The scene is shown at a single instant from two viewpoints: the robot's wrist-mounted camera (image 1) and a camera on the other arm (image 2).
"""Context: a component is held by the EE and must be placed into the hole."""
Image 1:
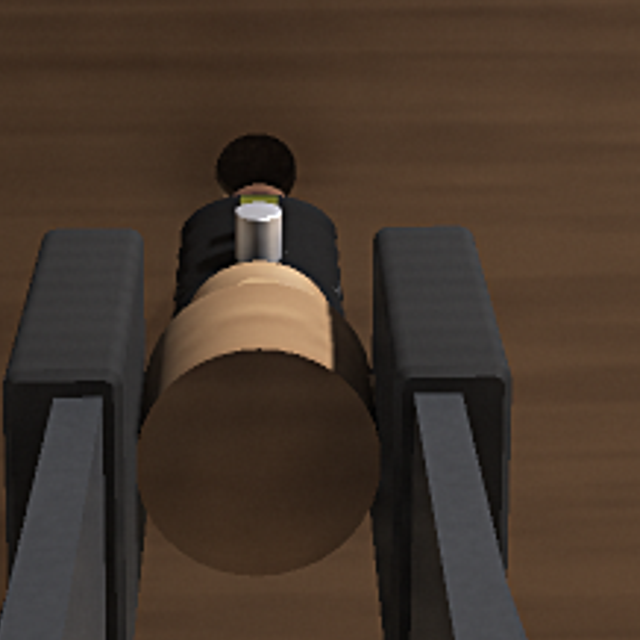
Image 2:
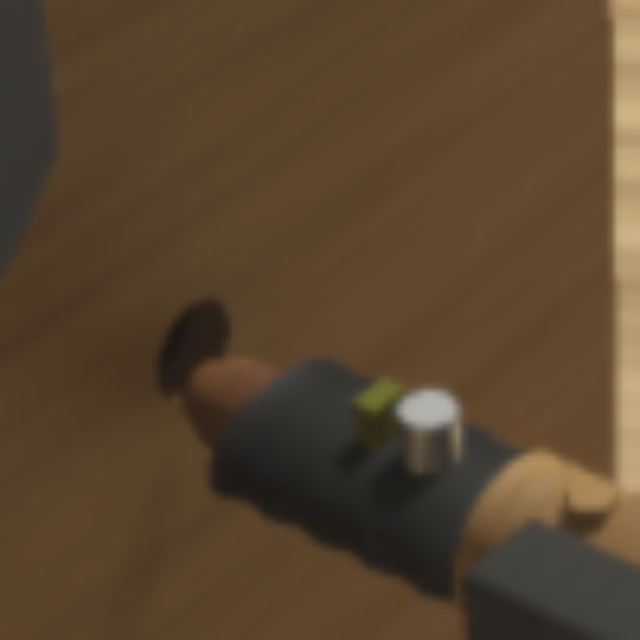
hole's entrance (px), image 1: [256, 172]
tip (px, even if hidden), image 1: [258, 210]
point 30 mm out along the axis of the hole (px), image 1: [270, 326]
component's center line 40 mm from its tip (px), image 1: [258, 430]
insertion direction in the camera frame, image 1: [-0.08, -0.23, 0.97]
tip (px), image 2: [205, 392]
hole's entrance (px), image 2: [193, 350]
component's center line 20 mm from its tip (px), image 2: [451, 509]
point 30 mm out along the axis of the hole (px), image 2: [583, 527]
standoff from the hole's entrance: 0.5 mm
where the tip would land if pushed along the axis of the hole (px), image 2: [199, 389]
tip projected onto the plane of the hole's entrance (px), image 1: [258, 207]
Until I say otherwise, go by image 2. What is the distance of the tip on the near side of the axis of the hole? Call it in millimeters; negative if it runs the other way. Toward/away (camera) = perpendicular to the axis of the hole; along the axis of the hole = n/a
-2.5
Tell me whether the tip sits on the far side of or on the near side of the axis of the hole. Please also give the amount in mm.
far side, 2.5 mm
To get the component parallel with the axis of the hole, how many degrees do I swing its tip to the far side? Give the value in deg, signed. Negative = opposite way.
-2
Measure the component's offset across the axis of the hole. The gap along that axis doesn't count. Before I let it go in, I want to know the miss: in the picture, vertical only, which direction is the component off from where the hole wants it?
Down
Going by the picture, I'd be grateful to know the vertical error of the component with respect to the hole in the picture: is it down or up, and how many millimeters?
Down, 2.0 mm
